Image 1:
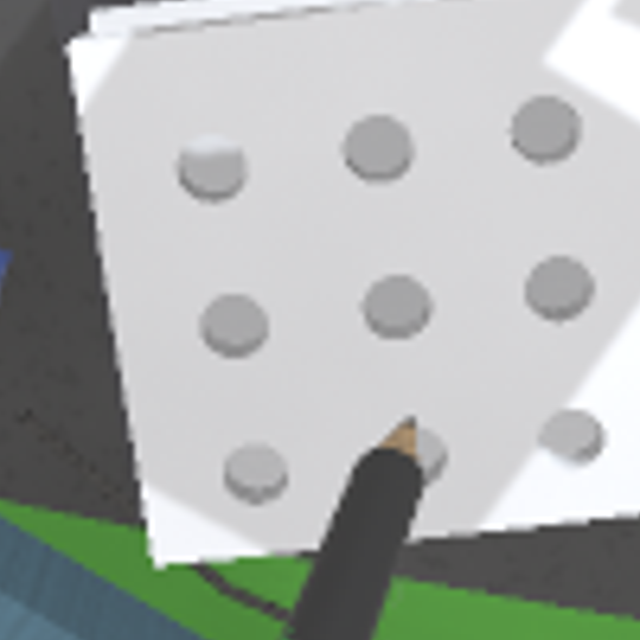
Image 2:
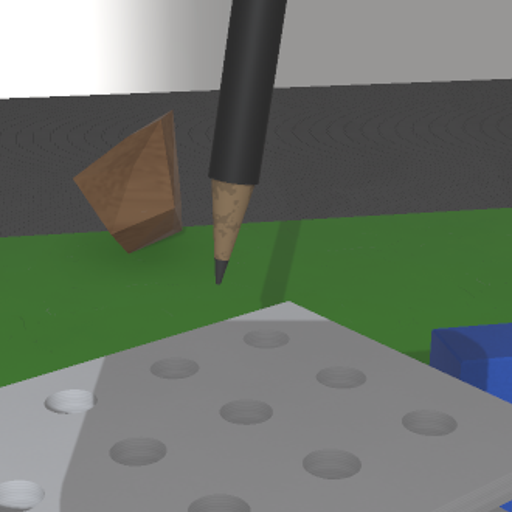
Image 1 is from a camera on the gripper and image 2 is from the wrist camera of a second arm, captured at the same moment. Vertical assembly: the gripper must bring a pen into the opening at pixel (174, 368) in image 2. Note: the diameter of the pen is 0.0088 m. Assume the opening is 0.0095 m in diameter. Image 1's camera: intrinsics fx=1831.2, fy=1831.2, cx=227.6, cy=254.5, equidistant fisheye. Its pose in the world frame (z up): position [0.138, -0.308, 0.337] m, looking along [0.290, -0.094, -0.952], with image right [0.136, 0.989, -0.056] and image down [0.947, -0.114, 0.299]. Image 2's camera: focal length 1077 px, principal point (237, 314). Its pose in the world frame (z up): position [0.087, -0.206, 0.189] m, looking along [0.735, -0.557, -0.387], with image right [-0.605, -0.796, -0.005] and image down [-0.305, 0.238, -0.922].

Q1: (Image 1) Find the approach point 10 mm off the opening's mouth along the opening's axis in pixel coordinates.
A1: (416, 486)
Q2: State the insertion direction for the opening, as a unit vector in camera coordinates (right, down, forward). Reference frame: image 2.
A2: [0.01, 0.92, 0.39]
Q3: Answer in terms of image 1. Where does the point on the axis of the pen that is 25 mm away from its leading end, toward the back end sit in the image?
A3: (379, 504)
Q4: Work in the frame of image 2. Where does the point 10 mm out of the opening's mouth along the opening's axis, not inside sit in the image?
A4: (173, 320)
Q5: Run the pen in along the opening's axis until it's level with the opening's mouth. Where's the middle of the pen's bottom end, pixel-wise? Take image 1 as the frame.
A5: (405, 358)
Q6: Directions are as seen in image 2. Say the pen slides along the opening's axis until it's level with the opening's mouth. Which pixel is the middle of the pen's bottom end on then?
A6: (219, 397)
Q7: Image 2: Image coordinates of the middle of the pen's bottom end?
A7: (218, 284)
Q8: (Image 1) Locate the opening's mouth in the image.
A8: (413, 457)
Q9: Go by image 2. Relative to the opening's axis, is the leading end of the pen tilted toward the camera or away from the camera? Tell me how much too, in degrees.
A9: 6° toward
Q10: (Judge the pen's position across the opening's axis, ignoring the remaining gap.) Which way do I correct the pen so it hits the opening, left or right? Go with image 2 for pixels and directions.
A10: left
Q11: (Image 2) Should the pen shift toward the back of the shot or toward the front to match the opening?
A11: Toward the back
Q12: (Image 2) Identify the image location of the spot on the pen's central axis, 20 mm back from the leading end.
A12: (234, 170)
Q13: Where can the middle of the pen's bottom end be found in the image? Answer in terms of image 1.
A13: (411, 419)
